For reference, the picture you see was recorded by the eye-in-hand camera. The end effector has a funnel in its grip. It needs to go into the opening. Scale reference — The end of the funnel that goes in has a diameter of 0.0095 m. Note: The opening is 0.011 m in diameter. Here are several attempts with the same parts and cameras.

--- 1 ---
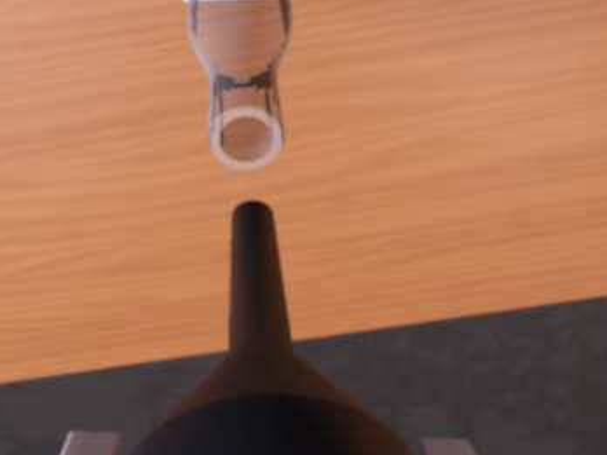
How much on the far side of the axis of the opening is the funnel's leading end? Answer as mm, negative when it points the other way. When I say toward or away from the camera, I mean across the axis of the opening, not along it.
0.6
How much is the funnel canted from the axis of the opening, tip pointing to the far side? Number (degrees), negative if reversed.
0.8
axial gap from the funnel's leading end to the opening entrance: 24.9 mm

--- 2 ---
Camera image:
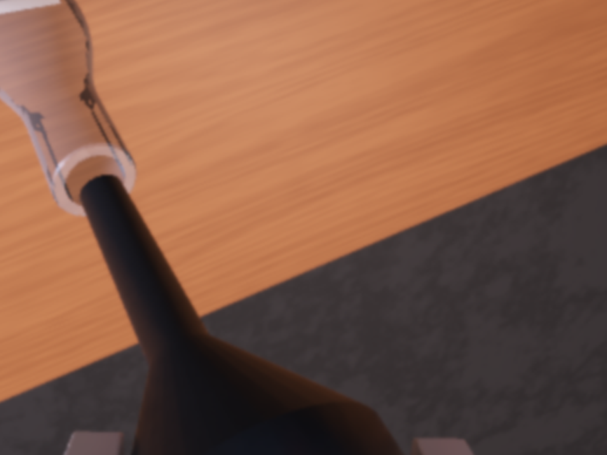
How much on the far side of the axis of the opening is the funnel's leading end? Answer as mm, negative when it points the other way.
-4.2
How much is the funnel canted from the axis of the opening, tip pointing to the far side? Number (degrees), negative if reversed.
-9.3
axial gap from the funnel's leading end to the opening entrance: 8.6 mm

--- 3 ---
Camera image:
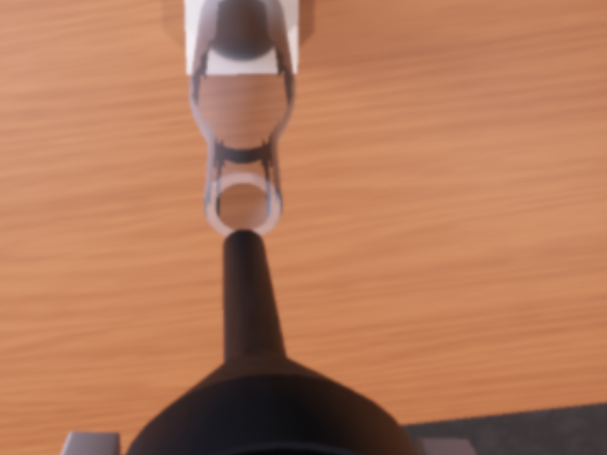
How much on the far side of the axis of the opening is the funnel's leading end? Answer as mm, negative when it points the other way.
0.0
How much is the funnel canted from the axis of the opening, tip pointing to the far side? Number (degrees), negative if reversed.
1.7
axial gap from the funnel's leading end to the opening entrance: 13.9 mm

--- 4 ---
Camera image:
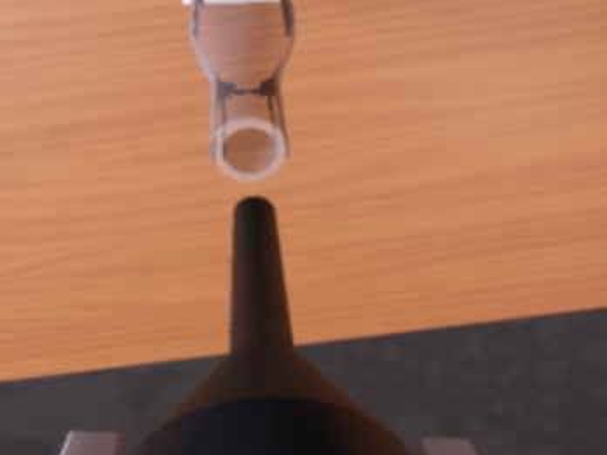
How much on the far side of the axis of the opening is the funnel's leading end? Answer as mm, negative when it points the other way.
-0.6
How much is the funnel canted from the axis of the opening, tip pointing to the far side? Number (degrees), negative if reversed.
0.0
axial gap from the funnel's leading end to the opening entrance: 20.9 mm

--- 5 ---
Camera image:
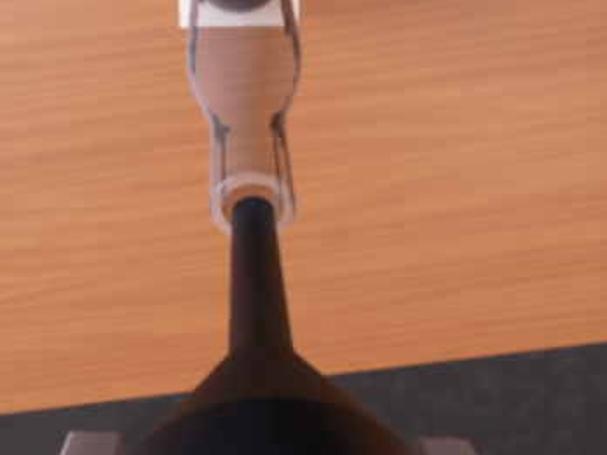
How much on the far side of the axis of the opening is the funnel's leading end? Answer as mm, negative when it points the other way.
0.0
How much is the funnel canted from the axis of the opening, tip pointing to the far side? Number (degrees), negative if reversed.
0.0
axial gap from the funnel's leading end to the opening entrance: 1.3 mm

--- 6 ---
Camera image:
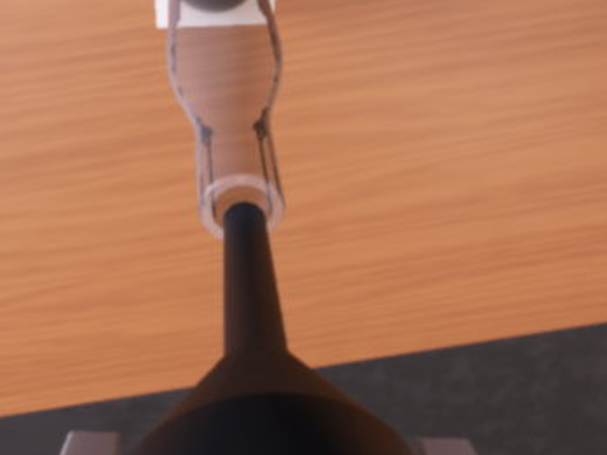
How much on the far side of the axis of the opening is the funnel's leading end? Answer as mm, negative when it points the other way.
0.3
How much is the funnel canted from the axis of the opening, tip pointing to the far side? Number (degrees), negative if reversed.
1.9
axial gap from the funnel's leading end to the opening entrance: 2.2 mm

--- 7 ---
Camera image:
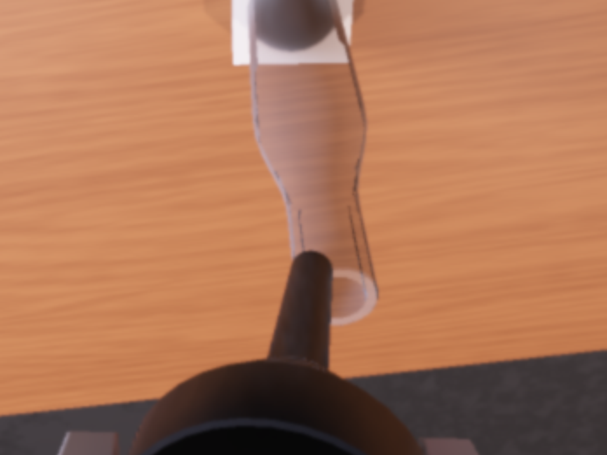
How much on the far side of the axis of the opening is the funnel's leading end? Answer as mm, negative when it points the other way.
-9.6
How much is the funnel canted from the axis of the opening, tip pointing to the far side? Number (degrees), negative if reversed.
17.7
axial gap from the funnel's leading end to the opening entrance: 1.4 mm

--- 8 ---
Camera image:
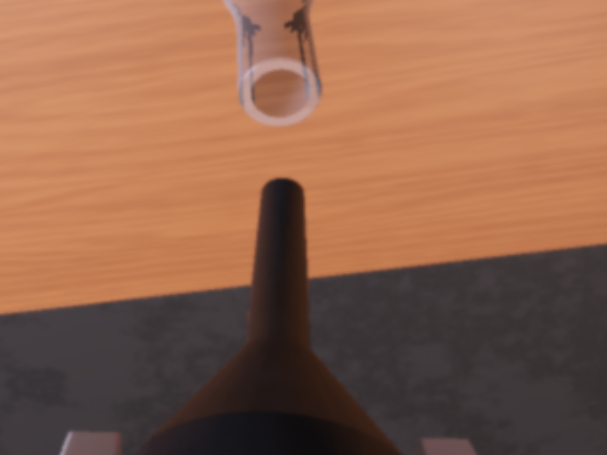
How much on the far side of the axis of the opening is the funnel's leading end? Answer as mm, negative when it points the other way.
8.5
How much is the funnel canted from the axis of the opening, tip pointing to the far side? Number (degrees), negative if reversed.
0.6
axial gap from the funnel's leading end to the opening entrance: 18.3 mm
